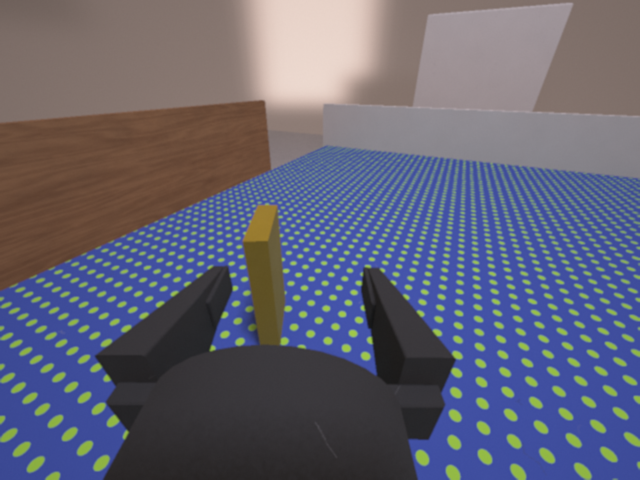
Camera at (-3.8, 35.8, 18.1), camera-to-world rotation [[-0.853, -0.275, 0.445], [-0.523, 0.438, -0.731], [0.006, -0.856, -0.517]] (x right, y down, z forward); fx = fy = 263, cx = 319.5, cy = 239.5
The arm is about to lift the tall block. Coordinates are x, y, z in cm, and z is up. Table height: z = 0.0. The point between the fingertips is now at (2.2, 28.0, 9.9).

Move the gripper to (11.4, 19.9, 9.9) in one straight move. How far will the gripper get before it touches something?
About 9.5 cm

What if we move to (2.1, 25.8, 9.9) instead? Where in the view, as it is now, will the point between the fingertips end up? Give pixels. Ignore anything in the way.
(322, 257)

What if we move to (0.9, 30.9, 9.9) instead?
(279, 331)

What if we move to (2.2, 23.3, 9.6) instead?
(341, 240)

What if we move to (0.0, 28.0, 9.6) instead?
(337, 301)
